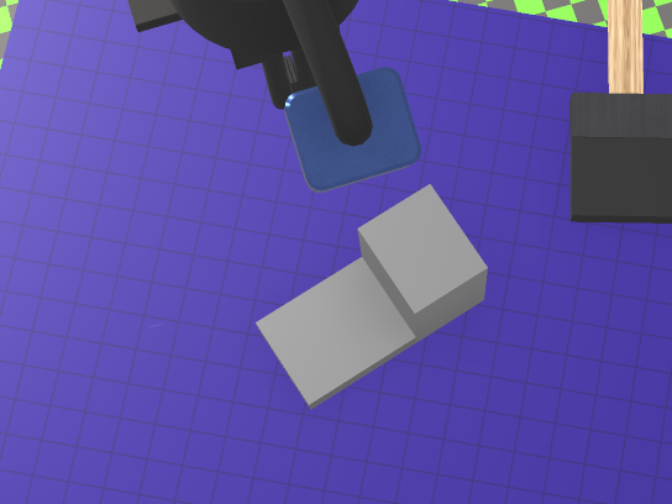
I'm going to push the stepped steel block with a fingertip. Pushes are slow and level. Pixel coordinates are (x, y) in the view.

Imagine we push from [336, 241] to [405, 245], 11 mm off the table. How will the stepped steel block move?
It slides, and turns clockwise by about 15° (seen from above).
